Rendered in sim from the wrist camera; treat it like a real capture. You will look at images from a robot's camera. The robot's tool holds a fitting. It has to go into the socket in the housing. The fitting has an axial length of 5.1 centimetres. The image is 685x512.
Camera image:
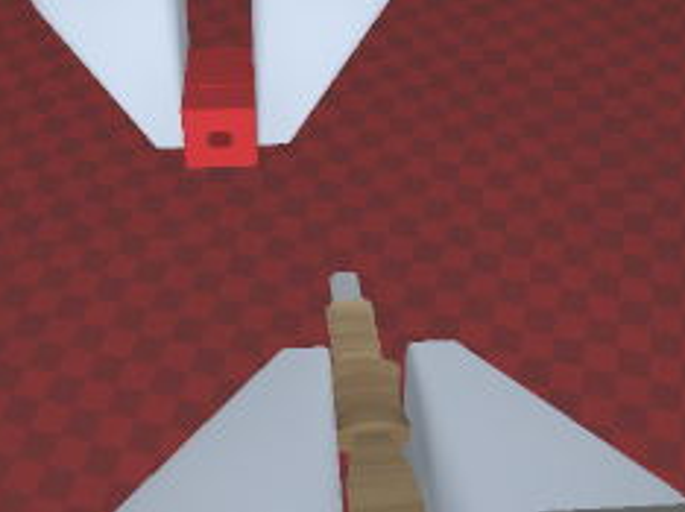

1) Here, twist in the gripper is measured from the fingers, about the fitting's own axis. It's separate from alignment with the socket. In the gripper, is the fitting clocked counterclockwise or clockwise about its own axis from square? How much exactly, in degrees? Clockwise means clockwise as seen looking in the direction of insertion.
Unclear from this view: somewhere between 9° clockwise and 23° counterclockwise. A closer look or another angle would help.
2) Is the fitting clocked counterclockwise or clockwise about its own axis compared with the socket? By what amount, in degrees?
Hard to tell from this view: somewhere between 14° clockwise and 19° counterclockwise. I'd look again from closer, or from another side.
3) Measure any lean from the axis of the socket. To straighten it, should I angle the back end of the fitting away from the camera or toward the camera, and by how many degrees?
Away from the camera, 2 degrees
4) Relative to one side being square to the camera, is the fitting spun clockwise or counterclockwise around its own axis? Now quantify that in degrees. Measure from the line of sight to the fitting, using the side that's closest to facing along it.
Unclear from this view: somewhere between 27° clockwise and 5° counterclockwise. A closer look or another angle would help.
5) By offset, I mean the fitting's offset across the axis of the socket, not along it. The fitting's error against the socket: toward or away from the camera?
Away
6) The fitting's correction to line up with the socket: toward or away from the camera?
Toward
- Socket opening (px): [219, 139]
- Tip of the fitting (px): [343, 279]
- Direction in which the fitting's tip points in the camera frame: [-0.08, -0.57, 0.82]
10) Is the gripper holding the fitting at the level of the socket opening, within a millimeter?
No
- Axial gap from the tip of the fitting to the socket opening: 30.0 mm
